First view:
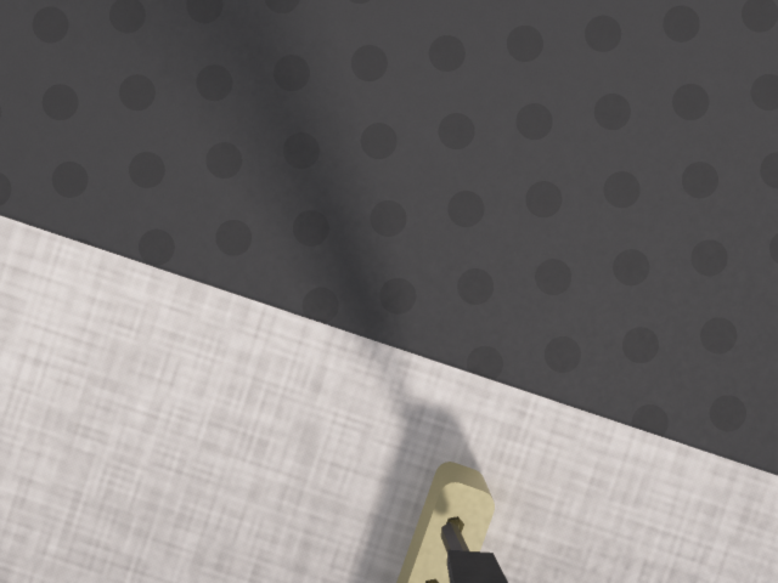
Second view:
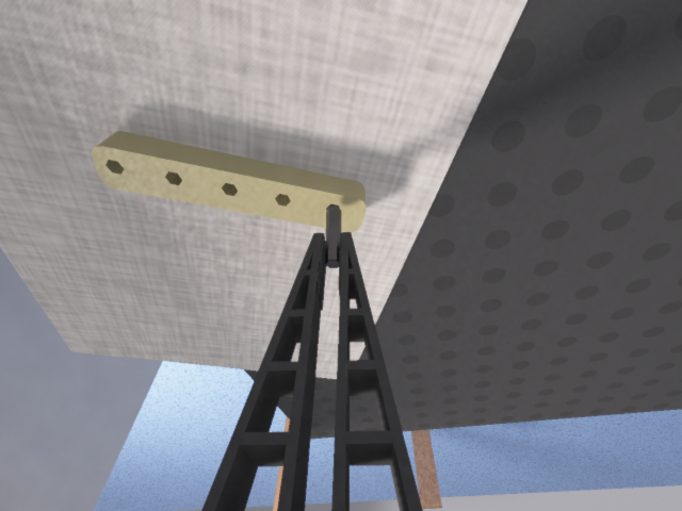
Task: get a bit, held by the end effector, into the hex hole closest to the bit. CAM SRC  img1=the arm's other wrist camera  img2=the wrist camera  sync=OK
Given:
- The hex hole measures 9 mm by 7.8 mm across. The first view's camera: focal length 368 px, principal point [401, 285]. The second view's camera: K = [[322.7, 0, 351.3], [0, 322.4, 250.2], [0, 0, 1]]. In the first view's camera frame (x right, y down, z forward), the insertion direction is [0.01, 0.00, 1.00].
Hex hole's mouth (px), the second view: [333, 210]
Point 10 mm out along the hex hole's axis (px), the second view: [332, 220]
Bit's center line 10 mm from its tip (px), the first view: [456, 547]
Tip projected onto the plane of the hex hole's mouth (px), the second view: [334, 205]
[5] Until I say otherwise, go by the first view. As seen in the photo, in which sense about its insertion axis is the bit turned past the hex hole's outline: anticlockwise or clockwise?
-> anticlockwise
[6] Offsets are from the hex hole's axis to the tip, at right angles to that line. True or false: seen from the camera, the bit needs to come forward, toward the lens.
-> False
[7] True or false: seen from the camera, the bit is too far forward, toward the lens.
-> True
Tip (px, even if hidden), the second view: [333, 210]
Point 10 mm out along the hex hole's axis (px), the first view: [458, 541]
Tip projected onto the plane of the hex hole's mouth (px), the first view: [447, 523]
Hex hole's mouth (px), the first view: [454, 525]
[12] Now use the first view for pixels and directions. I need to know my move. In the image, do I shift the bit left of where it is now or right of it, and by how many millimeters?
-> Right of it, 2.8 mm
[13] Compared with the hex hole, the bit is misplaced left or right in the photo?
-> Left
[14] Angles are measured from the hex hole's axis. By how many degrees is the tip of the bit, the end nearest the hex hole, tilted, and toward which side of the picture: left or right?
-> 9.3° to the left
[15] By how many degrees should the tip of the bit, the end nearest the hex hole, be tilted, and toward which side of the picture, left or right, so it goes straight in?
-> 9.3° to the right
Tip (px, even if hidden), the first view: [449, 530]
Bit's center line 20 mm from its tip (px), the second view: [333, 237]
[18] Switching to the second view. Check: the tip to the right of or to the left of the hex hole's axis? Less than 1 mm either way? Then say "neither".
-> neither
